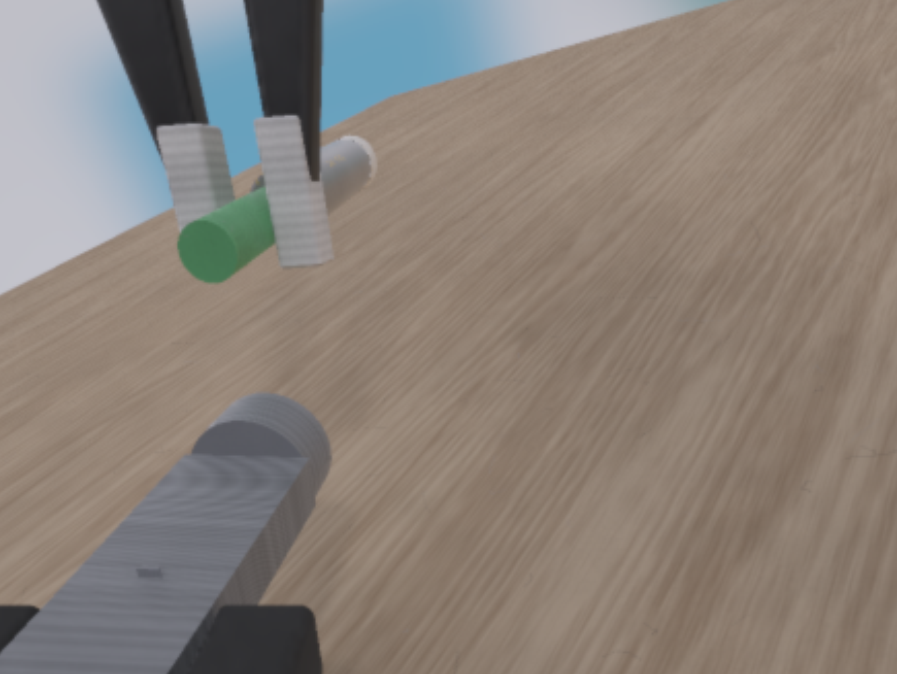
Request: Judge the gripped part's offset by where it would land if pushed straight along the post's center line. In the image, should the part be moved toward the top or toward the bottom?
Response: Top
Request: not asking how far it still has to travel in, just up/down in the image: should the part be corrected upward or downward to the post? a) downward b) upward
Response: b
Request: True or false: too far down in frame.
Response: True
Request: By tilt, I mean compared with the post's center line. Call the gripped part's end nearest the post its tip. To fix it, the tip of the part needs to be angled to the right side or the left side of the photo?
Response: It needs to be angled to the left side.
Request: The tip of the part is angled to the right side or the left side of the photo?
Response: It is angled to the right side.
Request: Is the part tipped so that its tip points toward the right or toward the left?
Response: Its tip points toward the right.
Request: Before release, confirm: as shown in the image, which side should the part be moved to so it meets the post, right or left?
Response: Left
